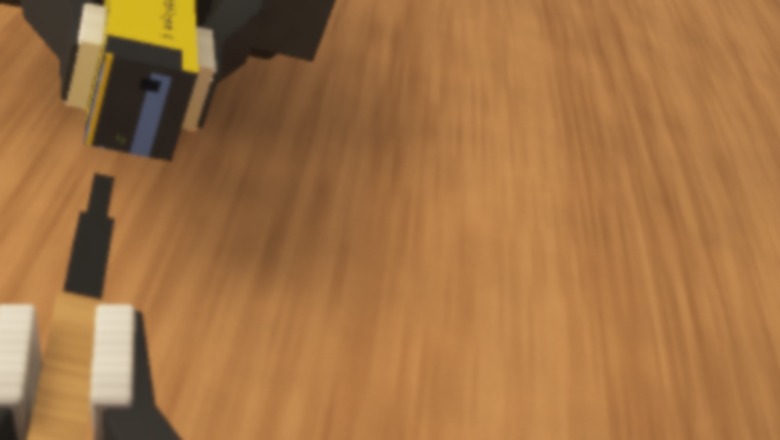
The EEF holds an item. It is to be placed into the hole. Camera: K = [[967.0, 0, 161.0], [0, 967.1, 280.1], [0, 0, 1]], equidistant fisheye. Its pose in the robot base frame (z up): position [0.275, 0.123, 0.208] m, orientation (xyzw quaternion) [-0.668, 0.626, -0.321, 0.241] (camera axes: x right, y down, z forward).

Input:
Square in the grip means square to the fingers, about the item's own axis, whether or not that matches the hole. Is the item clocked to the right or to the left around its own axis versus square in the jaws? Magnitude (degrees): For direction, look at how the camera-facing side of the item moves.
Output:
Unclear from this view: somewhere between 6° right and 38° right. I'd look again from closer, or from another side.
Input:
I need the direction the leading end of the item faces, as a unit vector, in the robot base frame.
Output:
[1.00, -0.06, -0.02]
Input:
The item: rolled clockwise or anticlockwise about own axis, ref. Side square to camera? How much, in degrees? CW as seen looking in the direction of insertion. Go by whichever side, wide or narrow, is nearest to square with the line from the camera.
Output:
Can't tell exactly from this view: somewhere between 10° clockwise and 22° anticlockwise. A closer look or another angle would help.
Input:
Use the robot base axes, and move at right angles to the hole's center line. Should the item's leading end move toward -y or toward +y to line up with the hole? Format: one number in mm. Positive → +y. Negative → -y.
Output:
-7.9
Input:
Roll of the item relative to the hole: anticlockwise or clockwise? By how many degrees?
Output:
Can't tell exactly from this view: somewhere between 17° clockwise and 15° anticlockwise. I'd look again from closer, or from another side.
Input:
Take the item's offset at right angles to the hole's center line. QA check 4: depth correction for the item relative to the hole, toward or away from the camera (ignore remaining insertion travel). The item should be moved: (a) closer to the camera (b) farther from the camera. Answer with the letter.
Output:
a
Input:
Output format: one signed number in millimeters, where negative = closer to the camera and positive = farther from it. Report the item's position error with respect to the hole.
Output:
2.8
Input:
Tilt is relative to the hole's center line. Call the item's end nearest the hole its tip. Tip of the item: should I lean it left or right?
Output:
Left.
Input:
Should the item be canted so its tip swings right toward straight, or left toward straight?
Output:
Left
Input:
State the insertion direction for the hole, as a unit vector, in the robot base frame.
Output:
[1.00, 0.00, -0.03]
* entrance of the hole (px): [150, 85]
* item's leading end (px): [103, 180]
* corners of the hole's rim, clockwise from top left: [141, 77], [161, 81], [158, 93], [138, 89]
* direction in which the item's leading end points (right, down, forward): [0.06, -0.66, 0.75]
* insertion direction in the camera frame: [0.00, -0.66, 0.75]
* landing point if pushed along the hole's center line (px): [110, 94]
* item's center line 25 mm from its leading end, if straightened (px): [95, 269]
